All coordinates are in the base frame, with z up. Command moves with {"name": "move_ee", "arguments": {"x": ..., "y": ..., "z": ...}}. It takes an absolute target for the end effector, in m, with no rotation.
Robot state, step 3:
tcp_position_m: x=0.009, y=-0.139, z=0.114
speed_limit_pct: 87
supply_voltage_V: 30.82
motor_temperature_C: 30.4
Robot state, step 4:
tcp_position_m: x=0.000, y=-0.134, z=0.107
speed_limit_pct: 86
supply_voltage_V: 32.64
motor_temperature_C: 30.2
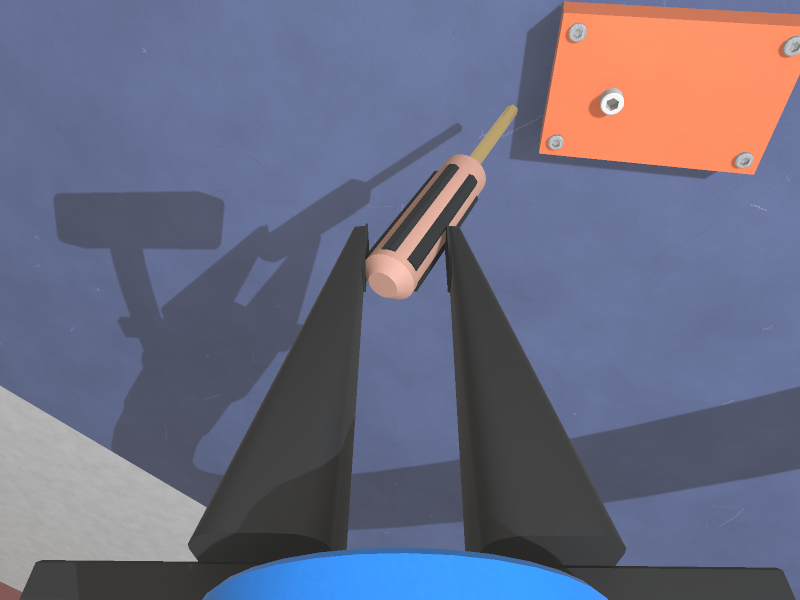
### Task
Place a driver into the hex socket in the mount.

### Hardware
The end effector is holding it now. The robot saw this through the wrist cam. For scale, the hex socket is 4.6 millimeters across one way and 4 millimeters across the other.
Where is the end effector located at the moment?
x=0.000, y=-0.134, z=0.107

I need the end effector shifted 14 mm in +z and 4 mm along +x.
{"name": "move_ee", "arguments": {"x": 0.004, "y": -0.134, "z": 0.121}}
